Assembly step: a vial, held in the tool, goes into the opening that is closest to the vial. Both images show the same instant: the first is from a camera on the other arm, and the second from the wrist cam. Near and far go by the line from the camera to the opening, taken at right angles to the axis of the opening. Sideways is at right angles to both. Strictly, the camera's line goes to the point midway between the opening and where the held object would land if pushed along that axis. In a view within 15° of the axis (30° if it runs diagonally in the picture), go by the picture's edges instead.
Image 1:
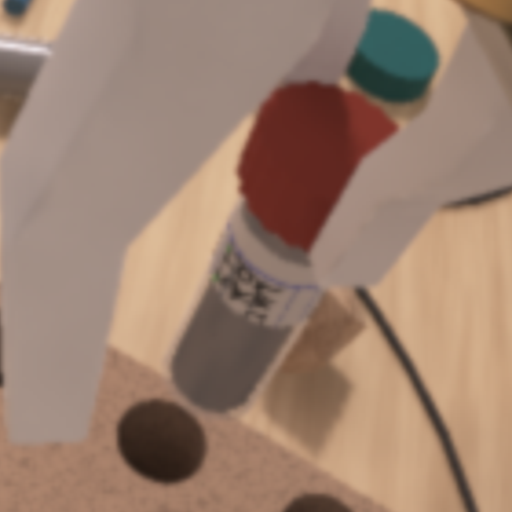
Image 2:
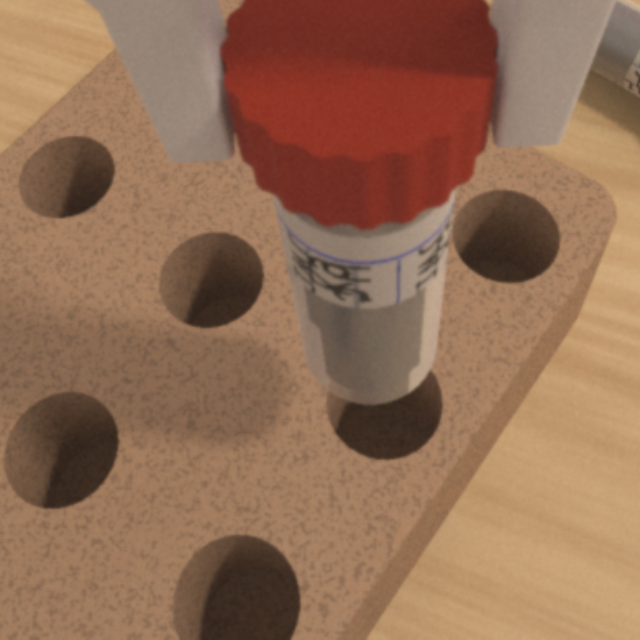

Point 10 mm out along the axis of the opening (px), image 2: x=383, y=385
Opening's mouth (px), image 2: x=384, y=401
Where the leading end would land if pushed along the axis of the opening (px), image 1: x=169, y=448
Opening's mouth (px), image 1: x=162, y=440
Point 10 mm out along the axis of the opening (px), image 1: x=171, y=423
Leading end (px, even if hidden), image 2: x=369, y=340
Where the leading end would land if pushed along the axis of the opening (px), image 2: x=372, y=408
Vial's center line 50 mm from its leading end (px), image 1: x=276, y=258
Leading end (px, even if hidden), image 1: x=210, y=377
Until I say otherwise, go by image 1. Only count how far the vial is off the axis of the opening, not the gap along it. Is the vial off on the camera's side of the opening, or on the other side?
the camera's side
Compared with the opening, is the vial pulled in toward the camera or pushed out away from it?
Pulled in
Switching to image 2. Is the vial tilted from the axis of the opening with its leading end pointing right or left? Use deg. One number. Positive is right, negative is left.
0
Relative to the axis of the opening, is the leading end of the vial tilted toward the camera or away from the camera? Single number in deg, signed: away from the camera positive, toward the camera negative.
0
